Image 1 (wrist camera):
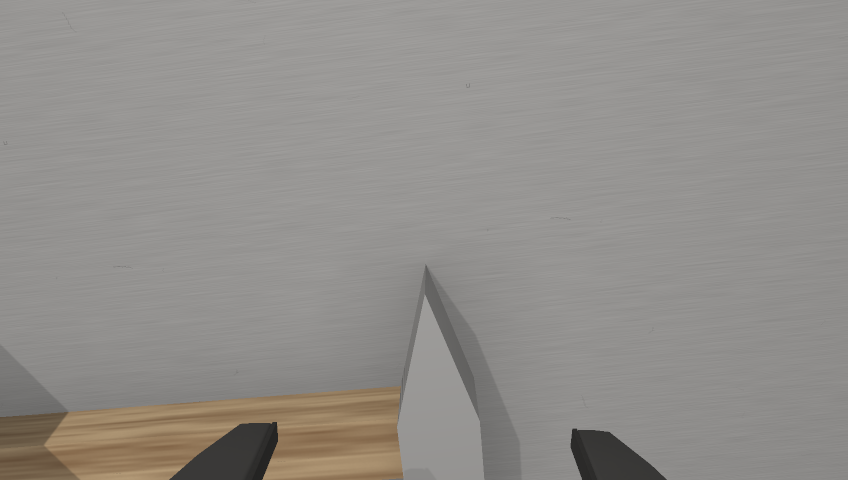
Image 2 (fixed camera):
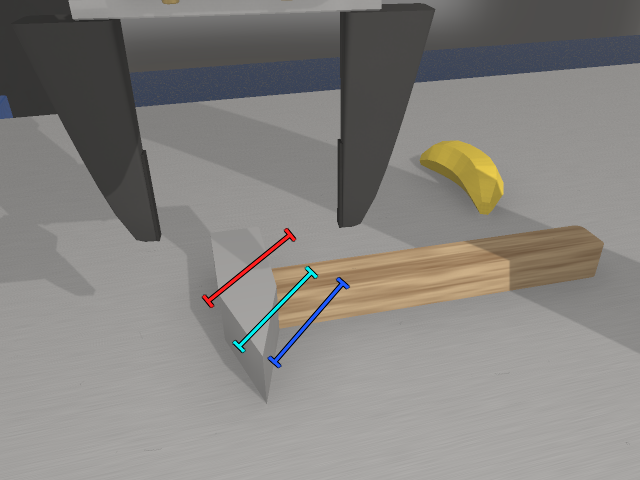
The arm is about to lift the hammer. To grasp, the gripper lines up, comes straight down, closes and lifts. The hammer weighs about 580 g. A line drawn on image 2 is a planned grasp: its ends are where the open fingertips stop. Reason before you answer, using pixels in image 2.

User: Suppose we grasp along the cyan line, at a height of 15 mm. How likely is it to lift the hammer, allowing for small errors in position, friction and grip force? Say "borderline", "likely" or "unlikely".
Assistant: Open fingertips: [238, 346] and [311, 272]
Way in: a finger hits the hammer at [315, 264].
Answer: unlikely
